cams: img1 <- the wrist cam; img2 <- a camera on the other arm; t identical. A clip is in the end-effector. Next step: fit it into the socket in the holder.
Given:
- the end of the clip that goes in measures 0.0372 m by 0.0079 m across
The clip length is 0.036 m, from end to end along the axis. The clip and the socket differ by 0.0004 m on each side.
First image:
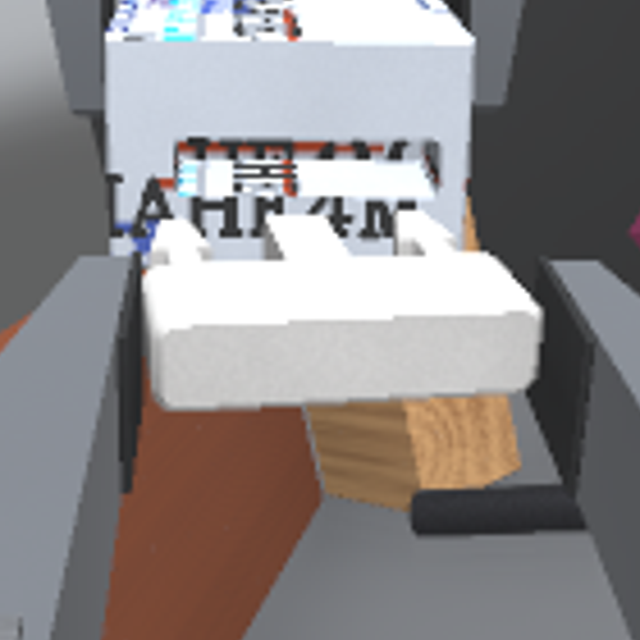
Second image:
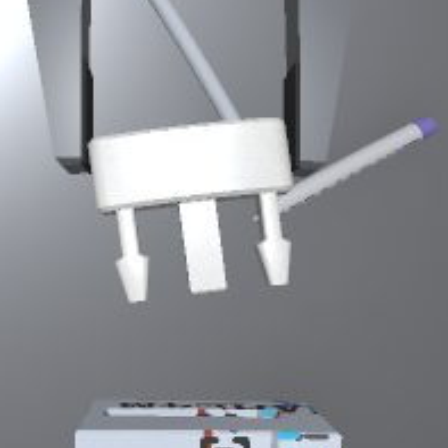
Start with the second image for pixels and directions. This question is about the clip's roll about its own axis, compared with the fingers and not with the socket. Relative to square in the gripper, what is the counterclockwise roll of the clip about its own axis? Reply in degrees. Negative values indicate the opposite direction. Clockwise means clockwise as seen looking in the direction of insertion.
0.0
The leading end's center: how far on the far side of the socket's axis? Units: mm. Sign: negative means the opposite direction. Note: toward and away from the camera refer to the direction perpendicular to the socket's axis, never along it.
3
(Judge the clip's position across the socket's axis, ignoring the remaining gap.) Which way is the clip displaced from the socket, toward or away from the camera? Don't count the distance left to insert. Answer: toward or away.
away
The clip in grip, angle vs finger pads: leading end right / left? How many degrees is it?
7.9 deg right
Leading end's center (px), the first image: [292, 244]
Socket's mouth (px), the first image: [307, 167]
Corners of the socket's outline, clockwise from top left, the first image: [173, 137], [442, 140], [439, 199], [173, 196]
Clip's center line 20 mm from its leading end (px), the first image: [323, 302]
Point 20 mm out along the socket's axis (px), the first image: [315, 210]
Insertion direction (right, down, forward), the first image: [0.02, -0.43, 0.90]
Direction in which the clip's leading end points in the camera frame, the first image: [-0.12, -0.43, 0.89]
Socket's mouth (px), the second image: [192, 412]
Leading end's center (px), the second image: [207, 291]
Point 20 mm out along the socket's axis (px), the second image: [193, 320]
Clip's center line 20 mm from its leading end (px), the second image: [195, 200]
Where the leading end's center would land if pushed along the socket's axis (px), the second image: [205, 410]
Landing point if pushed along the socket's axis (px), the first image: [285, 185]
